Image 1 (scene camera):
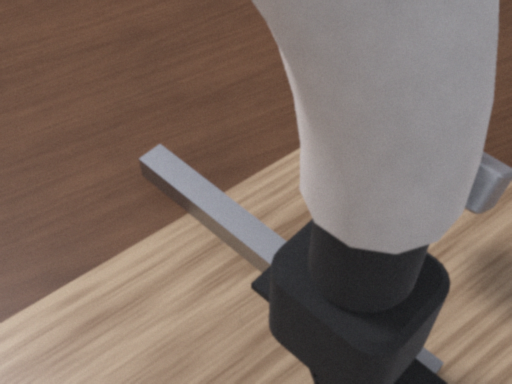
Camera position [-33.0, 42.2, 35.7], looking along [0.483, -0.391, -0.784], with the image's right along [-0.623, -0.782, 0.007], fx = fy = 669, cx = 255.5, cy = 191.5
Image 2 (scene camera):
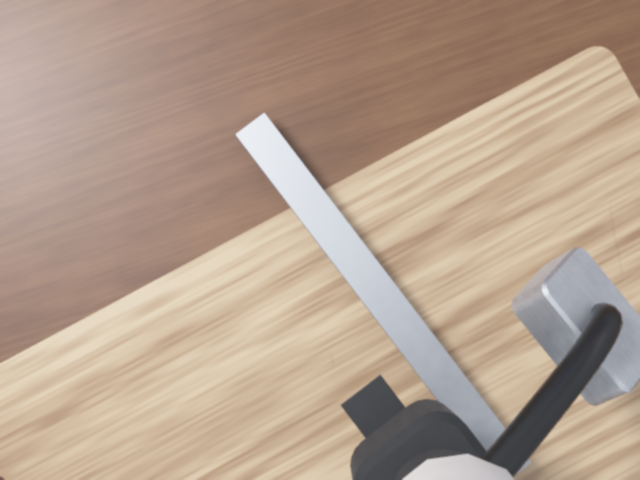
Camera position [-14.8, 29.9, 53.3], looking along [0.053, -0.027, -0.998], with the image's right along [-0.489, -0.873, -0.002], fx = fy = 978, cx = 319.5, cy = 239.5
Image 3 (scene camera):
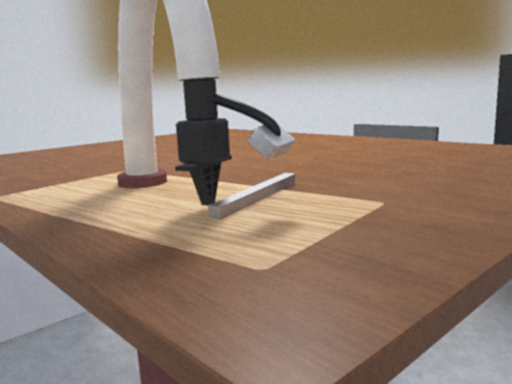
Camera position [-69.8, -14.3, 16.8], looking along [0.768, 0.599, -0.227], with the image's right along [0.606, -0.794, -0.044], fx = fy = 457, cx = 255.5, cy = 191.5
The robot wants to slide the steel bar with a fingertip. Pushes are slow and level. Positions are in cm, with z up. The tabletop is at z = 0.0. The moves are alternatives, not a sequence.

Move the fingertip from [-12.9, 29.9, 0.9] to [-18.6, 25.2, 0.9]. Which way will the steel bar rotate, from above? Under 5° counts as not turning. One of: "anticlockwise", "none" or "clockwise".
none

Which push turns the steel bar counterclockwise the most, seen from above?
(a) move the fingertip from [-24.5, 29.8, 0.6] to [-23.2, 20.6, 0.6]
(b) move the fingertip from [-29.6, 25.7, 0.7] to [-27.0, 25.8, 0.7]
(a)

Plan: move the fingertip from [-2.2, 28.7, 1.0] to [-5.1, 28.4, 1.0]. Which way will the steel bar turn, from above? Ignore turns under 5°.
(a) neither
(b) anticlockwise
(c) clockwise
a

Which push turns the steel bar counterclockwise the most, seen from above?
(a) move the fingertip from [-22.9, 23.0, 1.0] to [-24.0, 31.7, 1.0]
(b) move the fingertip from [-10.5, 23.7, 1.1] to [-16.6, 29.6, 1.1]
(b)
